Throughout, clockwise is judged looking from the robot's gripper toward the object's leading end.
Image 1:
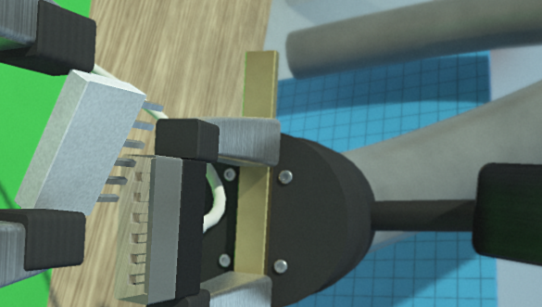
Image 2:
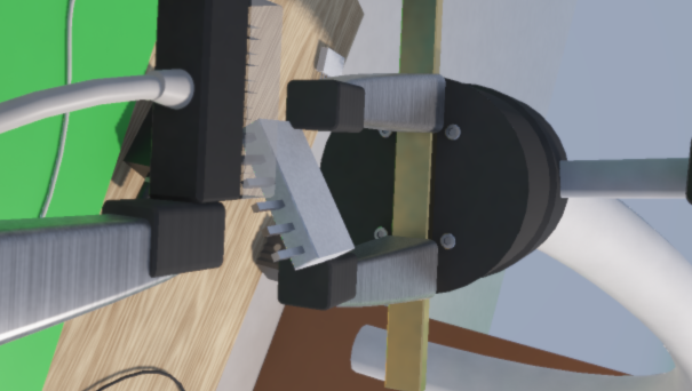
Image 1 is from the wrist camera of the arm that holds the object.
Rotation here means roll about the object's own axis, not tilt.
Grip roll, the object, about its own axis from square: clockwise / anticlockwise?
clockwise
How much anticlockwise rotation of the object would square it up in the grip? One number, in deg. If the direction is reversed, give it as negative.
29
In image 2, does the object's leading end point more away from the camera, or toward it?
toward
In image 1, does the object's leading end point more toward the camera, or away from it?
away
